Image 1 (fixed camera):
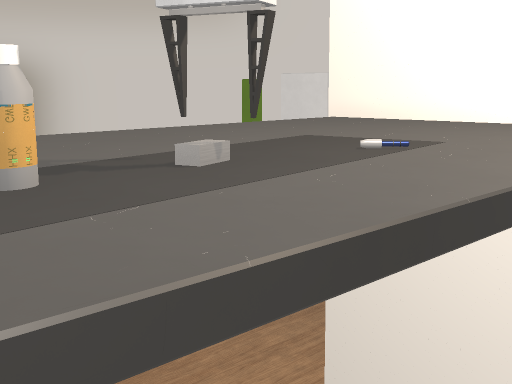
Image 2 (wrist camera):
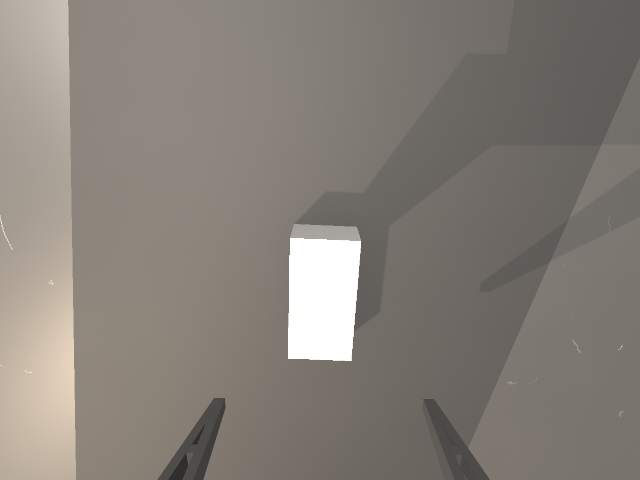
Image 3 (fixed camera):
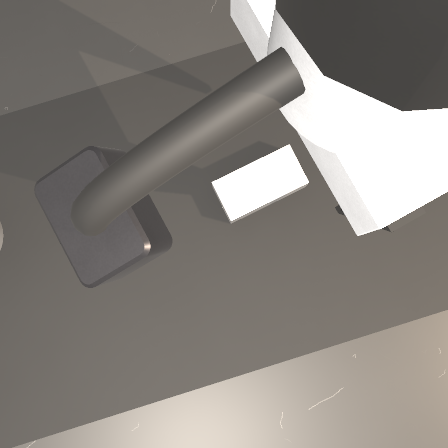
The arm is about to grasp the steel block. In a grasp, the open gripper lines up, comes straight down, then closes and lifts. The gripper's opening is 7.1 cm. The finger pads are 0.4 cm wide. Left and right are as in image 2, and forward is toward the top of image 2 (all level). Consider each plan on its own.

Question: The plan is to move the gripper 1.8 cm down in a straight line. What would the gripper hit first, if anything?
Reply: Nothing

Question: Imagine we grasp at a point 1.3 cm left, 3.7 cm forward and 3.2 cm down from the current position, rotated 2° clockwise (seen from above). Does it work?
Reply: Yes

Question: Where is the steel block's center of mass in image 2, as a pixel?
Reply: (322, 292)

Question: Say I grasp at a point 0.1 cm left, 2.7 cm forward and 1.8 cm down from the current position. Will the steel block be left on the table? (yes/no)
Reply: yes

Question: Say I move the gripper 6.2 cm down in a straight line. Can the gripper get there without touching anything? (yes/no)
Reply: no

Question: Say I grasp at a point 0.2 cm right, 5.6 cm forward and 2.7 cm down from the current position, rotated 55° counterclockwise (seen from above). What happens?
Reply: It slips out as the fingers close.
